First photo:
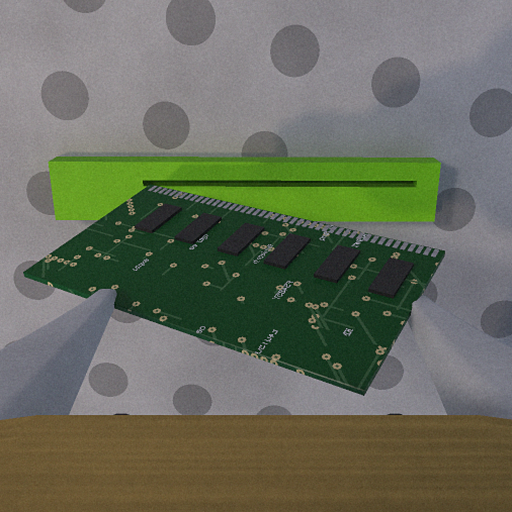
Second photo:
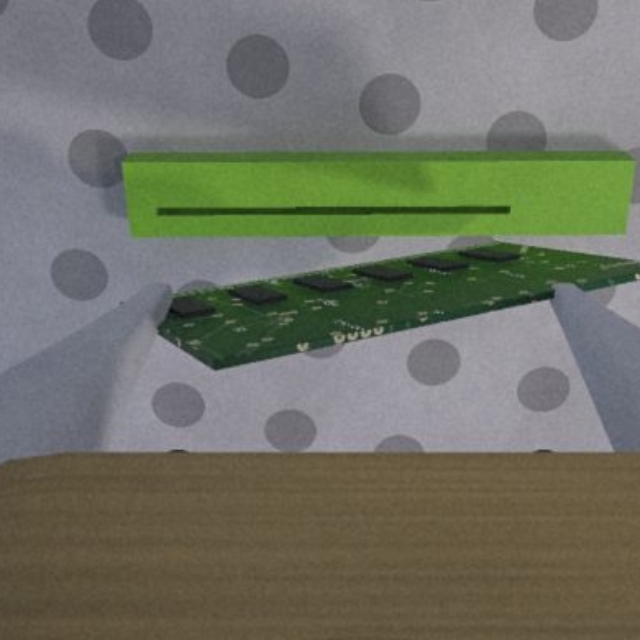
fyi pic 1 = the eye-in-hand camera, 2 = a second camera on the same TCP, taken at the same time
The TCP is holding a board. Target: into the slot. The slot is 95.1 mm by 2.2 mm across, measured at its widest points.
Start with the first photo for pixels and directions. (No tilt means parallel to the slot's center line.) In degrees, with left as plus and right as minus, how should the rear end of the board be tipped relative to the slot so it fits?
-29°
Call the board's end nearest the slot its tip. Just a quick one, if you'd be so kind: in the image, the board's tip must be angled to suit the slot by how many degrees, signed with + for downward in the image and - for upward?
+14°
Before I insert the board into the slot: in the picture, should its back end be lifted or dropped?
Lifted
